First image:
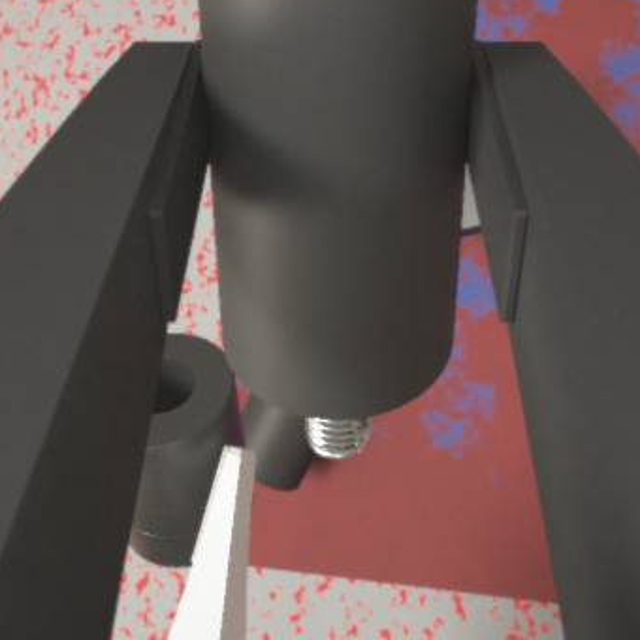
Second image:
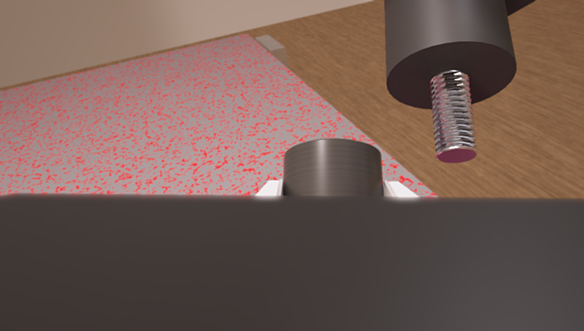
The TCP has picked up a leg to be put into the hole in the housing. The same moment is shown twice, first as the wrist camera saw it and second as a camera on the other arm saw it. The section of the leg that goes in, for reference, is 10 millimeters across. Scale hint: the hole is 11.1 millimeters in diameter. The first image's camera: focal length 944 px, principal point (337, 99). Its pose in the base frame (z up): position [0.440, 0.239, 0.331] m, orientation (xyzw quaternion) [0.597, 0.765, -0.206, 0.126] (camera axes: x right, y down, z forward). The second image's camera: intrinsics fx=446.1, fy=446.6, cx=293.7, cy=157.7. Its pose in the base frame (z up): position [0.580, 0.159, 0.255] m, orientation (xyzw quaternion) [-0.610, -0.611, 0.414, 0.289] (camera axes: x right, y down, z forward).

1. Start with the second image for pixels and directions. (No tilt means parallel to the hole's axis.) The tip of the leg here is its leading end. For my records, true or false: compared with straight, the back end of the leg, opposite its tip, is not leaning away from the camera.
False
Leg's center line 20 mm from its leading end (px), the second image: (449, 86)
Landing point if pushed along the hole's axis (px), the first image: (337, 434)
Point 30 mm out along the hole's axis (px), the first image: (131, 247)
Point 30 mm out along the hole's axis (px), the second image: (330, 51)
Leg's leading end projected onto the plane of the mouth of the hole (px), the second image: (456, 157)
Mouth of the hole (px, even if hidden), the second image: (332, 156)
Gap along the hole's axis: 0 mm

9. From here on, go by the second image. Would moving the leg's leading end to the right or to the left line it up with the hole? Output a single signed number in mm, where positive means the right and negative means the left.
-30

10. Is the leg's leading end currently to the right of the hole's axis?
Yes
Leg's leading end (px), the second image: (456, 156)
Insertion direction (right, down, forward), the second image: [-0.01, 0.94, -0.34]
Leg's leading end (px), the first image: (337, 433)
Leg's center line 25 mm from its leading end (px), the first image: (337, 312)
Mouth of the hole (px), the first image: (161, 386)
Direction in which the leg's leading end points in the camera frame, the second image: [-0.05, 0.92, -0.38]

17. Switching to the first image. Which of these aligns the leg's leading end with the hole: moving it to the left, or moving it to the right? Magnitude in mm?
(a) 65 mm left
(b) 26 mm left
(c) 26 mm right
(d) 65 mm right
b

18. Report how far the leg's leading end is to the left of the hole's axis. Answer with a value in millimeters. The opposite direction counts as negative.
-26
